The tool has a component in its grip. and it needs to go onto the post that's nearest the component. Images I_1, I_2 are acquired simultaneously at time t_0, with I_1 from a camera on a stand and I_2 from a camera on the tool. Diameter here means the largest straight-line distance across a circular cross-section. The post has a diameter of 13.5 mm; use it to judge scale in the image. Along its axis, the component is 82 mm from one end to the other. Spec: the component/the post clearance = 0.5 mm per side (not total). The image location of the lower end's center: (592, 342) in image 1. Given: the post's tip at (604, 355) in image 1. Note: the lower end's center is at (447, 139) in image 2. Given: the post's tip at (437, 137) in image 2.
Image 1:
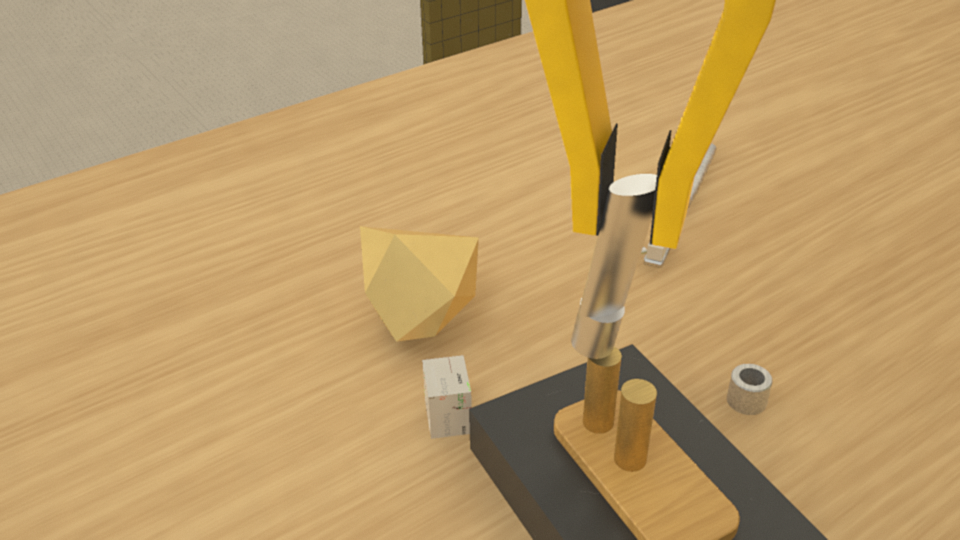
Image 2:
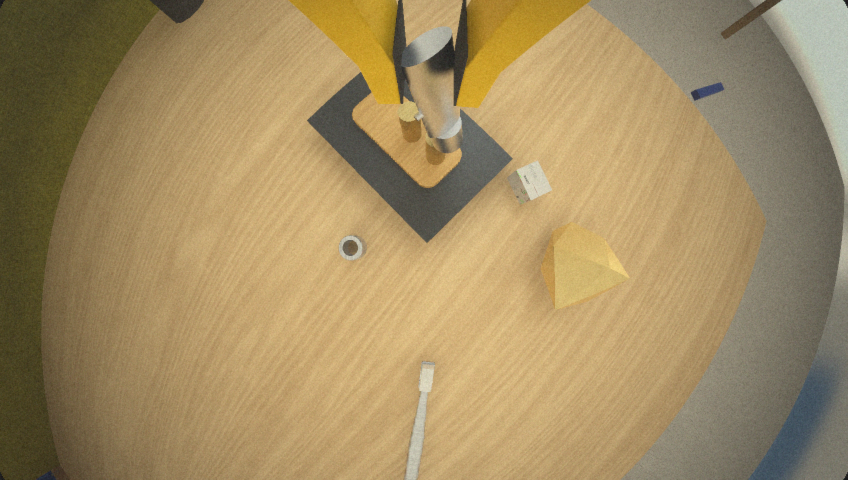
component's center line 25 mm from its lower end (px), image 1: (604, 299)
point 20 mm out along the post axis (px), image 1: (608, 317)
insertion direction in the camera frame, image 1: [0.01, 0.80, 0.60]
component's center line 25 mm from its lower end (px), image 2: (443, 119)
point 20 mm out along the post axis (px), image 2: (438, 124)
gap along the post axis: 3.2 mm
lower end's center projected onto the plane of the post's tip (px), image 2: (447, 140)
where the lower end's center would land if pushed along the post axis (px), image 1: (591, 348)
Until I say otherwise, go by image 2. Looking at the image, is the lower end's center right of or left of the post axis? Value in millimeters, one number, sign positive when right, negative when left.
6.0
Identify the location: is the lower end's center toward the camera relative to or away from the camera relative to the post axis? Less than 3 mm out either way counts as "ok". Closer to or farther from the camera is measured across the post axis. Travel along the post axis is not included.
ok
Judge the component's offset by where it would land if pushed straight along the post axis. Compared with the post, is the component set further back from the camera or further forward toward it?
Further forward
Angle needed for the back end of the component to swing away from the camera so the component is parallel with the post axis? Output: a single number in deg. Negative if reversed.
-2
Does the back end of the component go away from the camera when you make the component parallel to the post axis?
no
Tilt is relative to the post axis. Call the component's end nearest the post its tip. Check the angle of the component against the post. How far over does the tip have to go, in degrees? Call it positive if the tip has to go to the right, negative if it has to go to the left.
-9°
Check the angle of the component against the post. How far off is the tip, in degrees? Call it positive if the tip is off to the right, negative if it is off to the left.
+9°
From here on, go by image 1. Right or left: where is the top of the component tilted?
right
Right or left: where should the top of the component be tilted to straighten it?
left
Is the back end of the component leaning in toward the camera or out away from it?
toward
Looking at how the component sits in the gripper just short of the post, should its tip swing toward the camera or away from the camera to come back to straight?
Its tip should swing 4° toward the camera.
